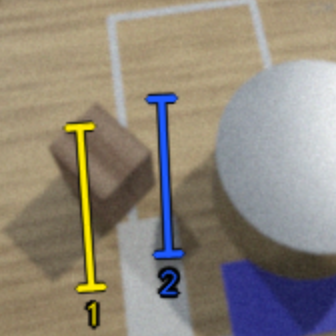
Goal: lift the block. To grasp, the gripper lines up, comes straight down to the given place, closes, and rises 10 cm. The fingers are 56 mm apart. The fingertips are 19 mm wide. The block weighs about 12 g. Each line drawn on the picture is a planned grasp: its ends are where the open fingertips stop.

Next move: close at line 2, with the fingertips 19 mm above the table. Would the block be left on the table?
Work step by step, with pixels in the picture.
Open fingertips: [161, 98] and [168, 254]
Way in: clear.
The fingers overlap it by 16 mm from their tips.
They meet a corner or a slope.
That's too steep for friction to hold.
Answer: Yes.
